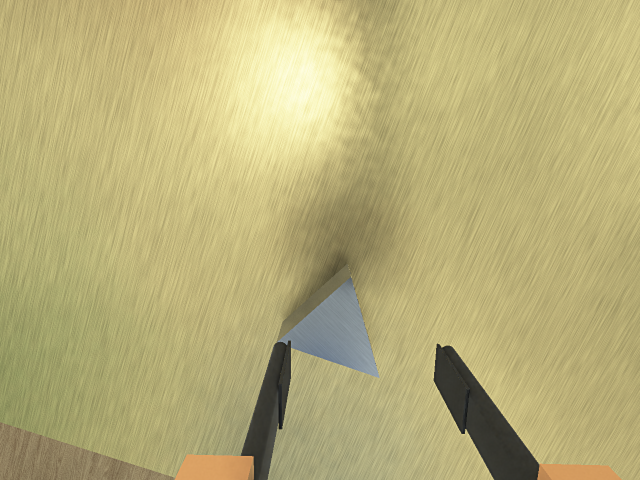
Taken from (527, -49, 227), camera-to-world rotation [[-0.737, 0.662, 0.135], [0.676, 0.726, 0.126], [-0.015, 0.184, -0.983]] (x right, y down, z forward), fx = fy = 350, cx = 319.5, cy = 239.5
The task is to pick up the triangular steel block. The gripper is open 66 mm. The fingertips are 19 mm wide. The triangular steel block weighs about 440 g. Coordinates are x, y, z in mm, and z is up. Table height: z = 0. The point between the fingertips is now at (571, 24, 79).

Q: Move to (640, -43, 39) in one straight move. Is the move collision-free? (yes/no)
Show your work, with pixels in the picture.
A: Path of the gripper's tip: (362, 360) to (186, 318)
Height above the table: 79 mm to 39 mm
Nothing is in the way.
Answer: yes

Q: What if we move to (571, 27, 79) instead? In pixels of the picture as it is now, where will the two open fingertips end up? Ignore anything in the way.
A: (294, 362) and (438, 366)

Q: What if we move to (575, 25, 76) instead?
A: (285, 362) and (426, 365)
